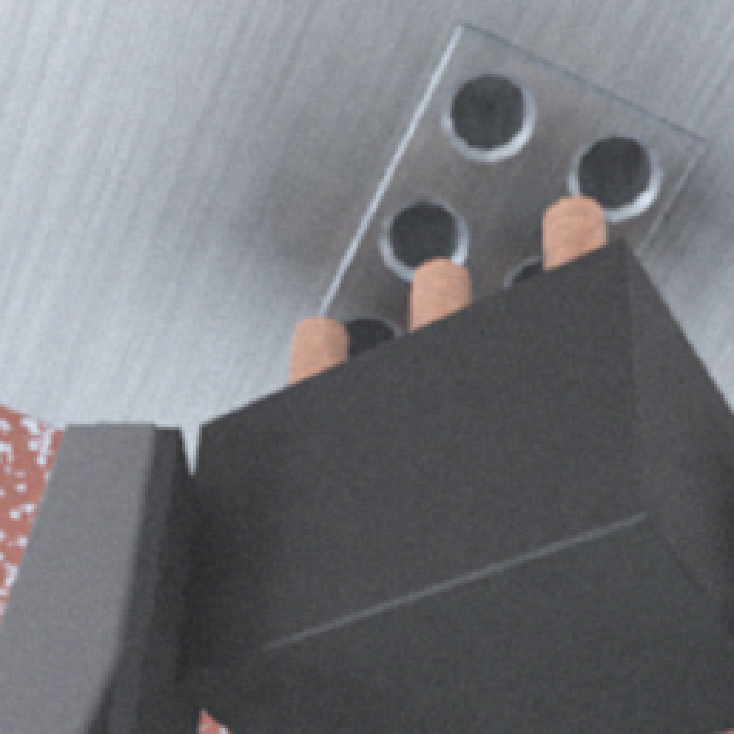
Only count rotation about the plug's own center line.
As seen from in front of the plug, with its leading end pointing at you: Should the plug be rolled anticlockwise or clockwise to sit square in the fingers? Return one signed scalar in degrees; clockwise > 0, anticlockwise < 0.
-30
